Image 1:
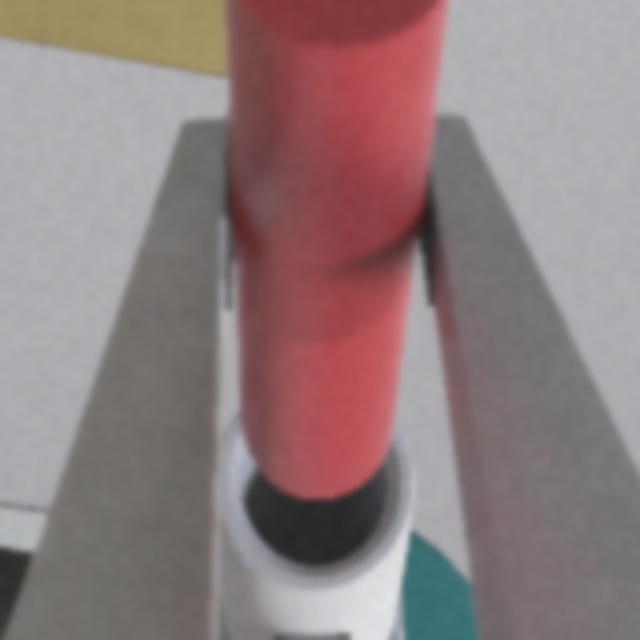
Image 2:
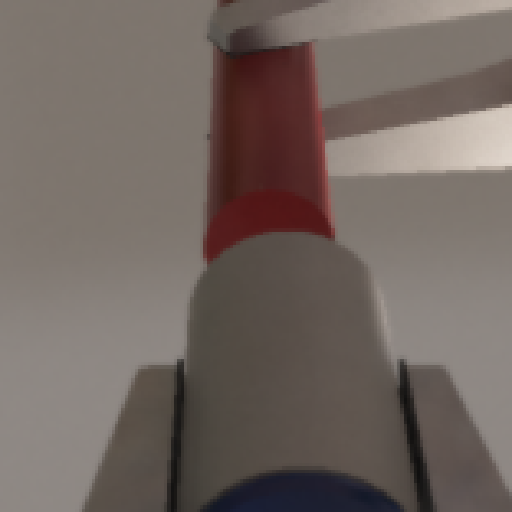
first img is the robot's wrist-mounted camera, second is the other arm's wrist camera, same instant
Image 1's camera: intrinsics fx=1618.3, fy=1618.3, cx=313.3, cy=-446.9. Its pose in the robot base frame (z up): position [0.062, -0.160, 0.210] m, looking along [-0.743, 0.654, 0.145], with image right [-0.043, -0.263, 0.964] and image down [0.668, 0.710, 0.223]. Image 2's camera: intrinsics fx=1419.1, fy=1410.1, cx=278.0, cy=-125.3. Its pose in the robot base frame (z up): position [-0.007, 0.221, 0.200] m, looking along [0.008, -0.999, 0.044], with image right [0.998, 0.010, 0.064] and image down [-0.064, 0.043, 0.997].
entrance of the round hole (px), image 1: (314, 478)
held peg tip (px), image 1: (316, 412)
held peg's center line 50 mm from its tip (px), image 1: (326, 210)
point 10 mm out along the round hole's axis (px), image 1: (316, 447)
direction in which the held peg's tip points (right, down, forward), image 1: [-0.02, 0.74, 0.67]
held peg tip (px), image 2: (269, 248)
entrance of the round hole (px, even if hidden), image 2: (286, 315)
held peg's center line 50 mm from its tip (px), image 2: (264, 88)
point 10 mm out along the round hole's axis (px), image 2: (284, 271)
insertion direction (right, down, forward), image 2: [0.03, 0.29, -0.96]
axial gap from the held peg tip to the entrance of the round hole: 15.6 mm
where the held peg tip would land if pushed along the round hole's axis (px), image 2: (272, 315)
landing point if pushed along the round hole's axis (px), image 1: (314, 462)
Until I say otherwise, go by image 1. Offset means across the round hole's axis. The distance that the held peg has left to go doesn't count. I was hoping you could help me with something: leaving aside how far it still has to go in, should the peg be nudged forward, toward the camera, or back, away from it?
forward
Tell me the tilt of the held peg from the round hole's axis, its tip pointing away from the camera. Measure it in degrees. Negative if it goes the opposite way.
0
